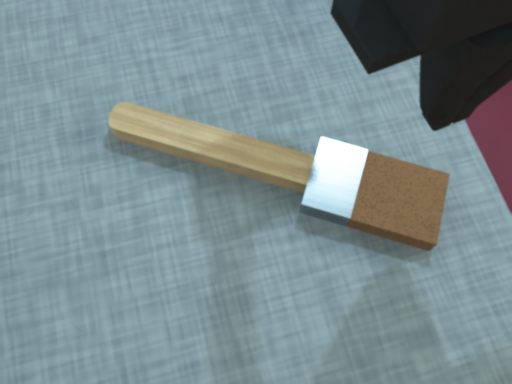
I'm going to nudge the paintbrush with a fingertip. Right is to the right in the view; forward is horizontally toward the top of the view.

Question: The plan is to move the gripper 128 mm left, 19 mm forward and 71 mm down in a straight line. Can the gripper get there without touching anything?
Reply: No
